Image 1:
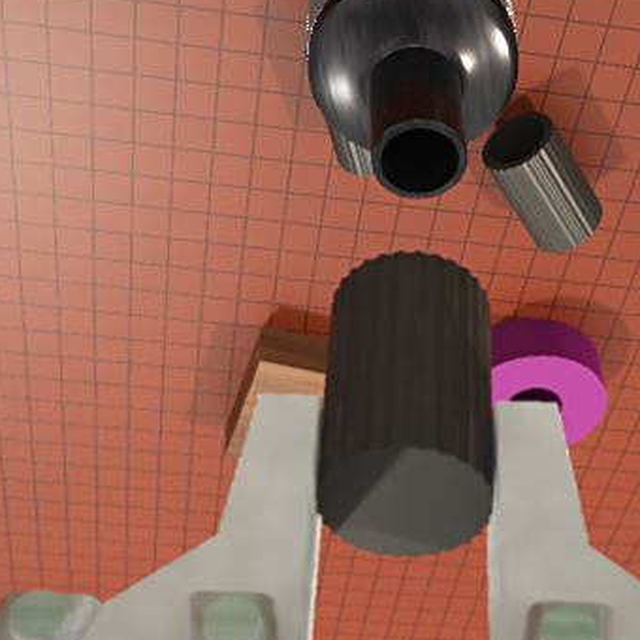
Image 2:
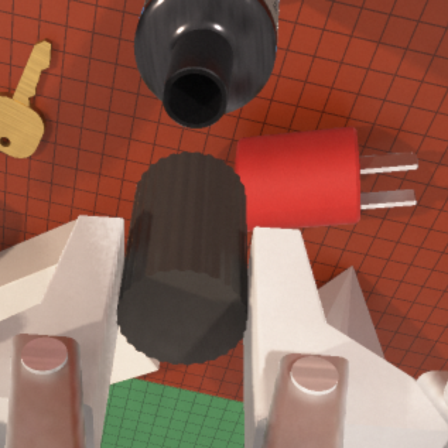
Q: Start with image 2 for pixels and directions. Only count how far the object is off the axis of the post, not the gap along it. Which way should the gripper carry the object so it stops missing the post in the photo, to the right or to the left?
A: It should carry it to the left.
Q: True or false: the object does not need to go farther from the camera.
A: True
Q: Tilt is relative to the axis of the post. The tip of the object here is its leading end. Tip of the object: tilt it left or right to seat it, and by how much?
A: Right by 3°
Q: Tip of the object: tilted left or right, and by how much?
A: Left by 3°
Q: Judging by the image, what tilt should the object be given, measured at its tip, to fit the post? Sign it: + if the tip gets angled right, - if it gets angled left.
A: 3°
